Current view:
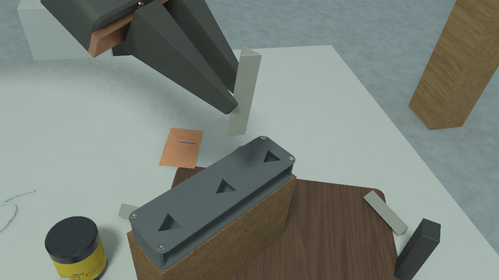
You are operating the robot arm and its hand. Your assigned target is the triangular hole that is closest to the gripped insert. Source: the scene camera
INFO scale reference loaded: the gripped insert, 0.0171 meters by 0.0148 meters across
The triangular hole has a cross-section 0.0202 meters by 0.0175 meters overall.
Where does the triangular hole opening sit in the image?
(225, 187)
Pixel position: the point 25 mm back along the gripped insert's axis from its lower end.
(237, 106)
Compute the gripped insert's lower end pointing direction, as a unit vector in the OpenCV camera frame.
[-0.17, 0.79, 0.59]
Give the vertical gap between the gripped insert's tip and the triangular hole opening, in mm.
76.5 mm
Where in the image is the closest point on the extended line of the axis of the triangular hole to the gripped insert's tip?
(228, 126)
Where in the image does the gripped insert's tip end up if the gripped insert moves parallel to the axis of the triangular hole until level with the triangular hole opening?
(228, 193)
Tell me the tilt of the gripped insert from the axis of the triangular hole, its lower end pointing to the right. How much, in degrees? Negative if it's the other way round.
-5
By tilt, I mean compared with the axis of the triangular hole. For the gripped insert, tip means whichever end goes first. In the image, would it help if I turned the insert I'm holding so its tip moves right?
Yes
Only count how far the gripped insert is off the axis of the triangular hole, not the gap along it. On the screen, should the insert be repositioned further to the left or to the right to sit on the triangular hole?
It should be repositioned further to the left.
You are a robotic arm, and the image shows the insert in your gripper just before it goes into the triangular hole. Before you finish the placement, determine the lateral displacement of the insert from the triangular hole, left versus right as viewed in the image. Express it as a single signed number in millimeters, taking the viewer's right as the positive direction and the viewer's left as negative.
+3.7 mm
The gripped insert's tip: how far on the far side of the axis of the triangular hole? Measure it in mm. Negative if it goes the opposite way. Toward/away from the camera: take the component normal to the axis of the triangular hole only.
-7.5
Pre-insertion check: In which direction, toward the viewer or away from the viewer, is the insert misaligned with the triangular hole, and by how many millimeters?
Toward the viewer, 7.5 mm
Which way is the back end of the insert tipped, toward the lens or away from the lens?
Away from the lens
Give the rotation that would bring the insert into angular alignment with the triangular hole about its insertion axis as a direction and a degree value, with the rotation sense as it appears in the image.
clockwise 11 deg
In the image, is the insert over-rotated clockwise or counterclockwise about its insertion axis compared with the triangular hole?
counterclockwise
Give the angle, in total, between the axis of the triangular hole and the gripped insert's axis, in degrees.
8°
